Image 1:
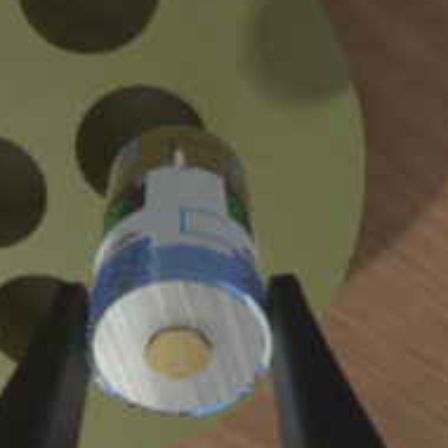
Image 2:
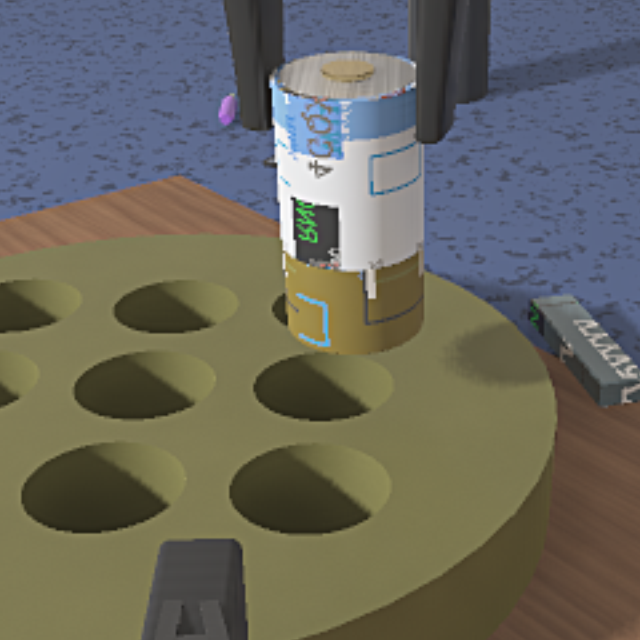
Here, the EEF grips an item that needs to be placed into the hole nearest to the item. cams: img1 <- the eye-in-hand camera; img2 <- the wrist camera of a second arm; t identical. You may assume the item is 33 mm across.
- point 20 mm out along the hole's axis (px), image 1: (138, 179)
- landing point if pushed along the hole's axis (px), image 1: (177, 155)
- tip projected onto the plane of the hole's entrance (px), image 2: (357, 393)
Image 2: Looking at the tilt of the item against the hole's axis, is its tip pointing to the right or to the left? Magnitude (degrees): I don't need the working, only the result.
1 degree right
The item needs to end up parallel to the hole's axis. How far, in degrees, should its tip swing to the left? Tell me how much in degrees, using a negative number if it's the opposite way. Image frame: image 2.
1
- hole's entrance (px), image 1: (141, 149)
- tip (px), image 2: (355, 320)
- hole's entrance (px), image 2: (323, 384)
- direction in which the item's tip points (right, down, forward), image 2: [0.01, 0.83, 0.56]
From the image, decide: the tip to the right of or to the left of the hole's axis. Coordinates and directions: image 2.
right
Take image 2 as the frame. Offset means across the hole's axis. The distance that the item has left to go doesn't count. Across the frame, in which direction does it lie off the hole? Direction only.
right
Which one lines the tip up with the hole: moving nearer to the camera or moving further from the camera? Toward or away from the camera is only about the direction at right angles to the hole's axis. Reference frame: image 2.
further
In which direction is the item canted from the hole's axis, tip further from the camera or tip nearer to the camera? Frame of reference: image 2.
further
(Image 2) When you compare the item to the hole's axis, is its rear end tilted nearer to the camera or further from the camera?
nearer
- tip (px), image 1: (177, 187)
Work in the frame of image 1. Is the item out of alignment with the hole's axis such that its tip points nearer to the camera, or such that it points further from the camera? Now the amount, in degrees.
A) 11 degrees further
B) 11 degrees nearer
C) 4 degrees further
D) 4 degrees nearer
D
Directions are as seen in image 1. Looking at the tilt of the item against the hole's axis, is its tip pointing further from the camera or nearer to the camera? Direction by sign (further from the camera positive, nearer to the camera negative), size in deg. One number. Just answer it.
-4
